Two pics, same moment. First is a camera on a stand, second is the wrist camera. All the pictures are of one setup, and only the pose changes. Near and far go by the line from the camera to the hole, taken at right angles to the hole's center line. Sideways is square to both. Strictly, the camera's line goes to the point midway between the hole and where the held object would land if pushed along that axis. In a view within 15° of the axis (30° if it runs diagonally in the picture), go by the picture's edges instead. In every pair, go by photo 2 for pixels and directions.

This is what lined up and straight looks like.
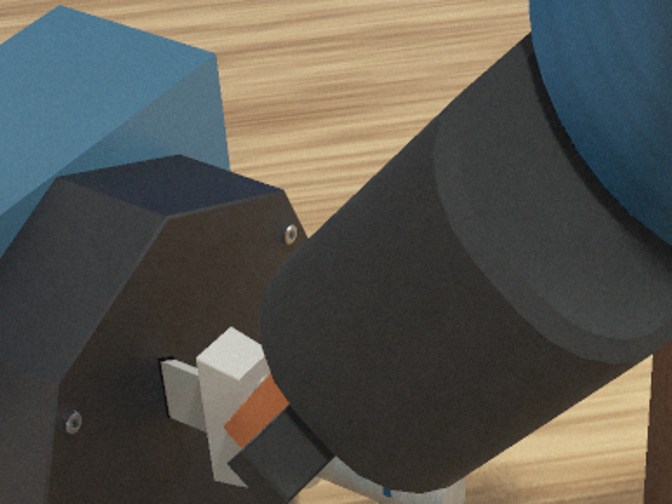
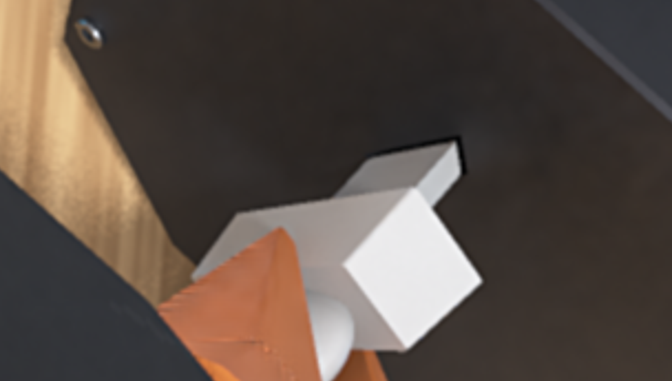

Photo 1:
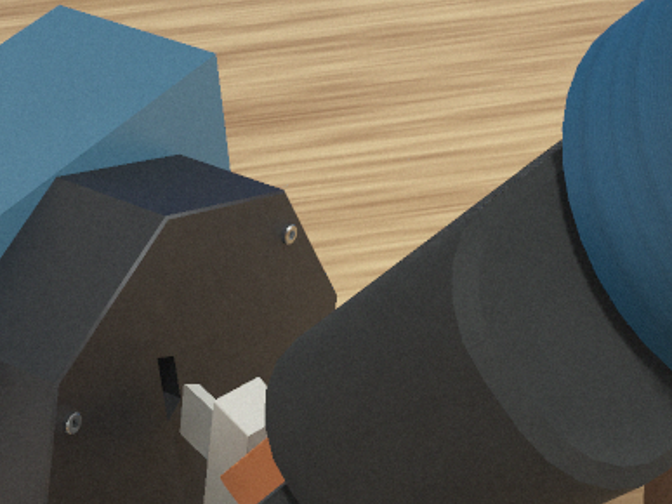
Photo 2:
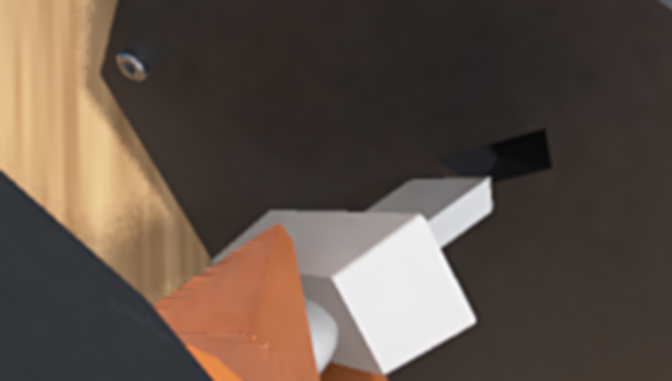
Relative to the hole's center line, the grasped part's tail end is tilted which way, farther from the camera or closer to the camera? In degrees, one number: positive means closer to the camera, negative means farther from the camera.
-4

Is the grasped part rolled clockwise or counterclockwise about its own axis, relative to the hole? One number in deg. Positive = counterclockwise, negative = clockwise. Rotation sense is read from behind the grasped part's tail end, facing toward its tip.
-2
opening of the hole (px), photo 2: (500, 161)

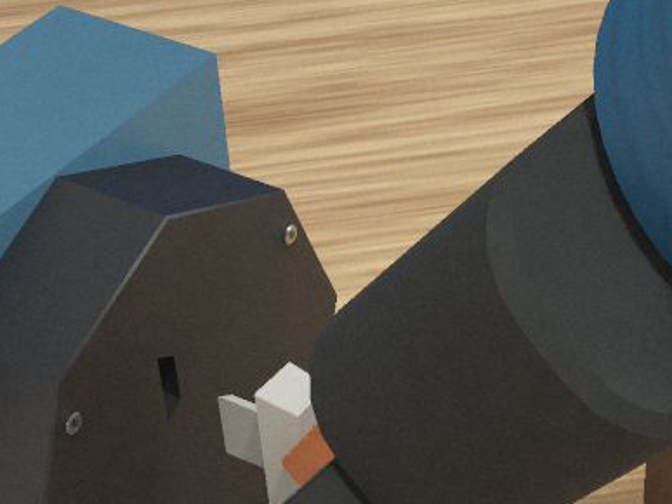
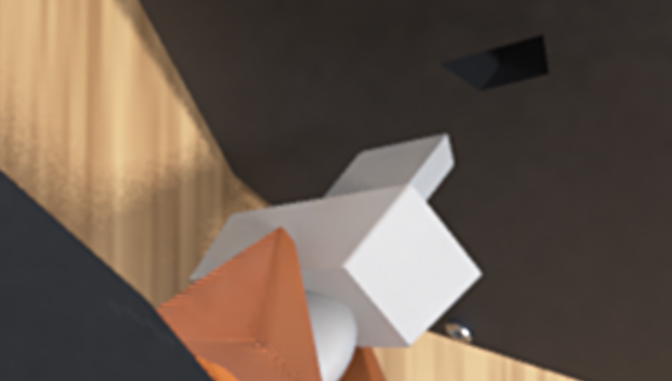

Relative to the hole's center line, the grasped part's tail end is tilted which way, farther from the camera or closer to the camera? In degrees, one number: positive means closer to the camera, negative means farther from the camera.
1

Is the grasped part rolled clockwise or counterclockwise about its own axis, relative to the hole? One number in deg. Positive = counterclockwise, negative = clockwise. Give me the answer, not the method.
0
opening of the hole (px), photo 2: (501, 66)

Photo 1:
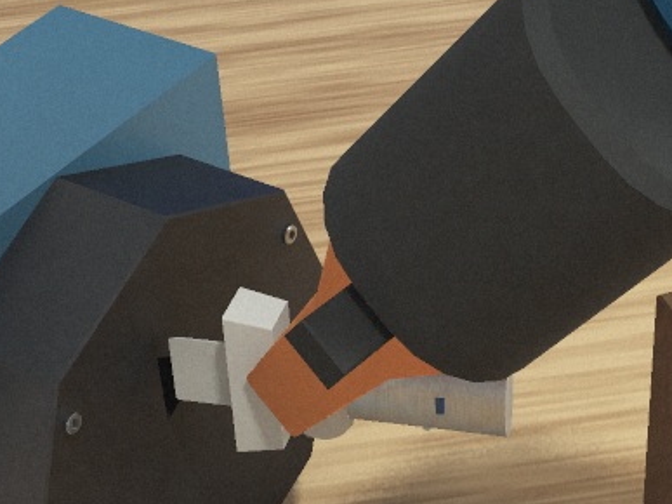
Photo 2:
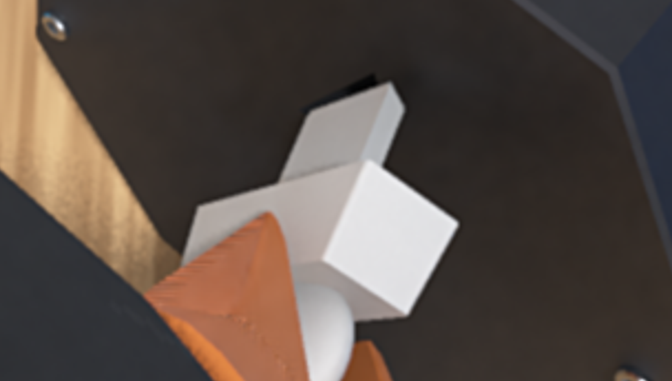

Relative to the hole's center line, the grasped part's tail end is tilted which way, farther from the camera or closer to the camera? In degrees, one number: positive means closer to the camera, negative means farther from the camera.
-3

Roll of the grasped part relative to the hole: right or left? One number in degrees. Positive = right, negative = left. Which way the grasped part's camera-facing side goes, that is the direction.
5
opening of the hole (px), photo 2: (347, 108)

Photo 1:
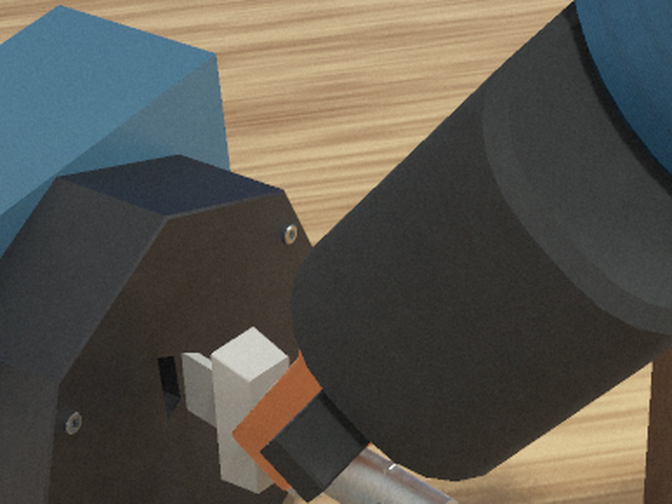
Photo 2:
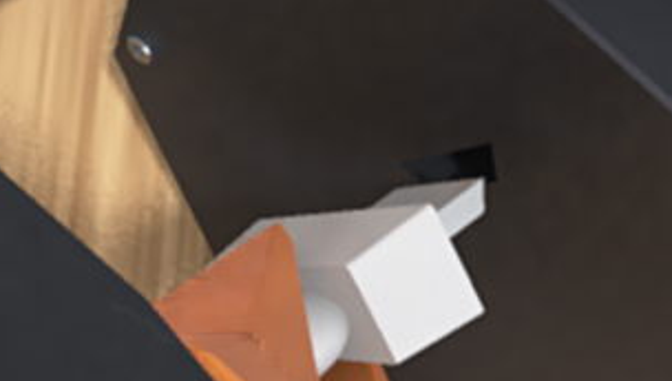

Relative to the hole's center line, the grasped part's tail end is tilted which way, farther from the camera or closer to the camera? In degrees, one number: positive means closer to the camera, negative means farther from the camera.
2

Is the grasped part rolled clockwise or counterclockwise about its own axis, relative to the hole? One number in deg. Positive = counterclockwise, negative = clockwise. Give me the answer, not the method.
-2
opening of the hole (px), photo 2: (453, 170)

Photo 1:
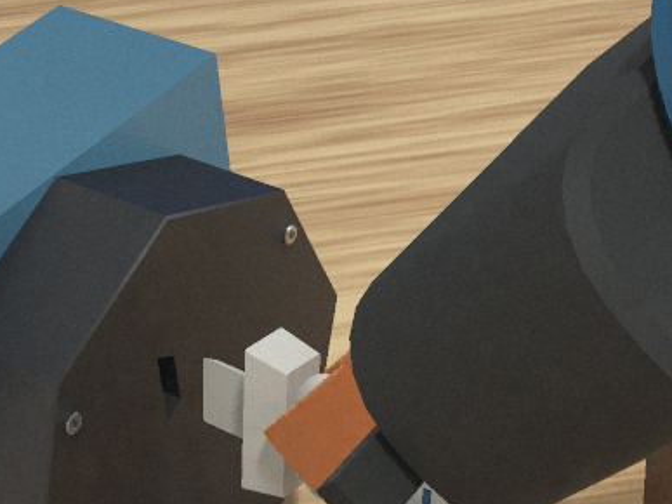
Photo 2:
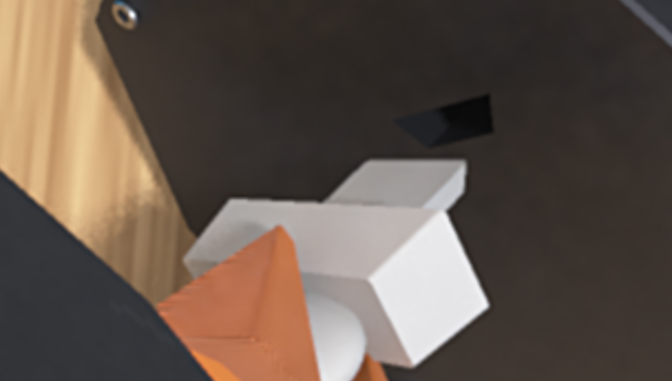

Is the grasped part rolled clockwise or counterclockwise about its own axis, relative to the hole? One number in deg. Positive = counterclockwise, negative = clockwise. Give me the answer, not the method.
-10
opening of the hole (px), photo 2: (449, 124)
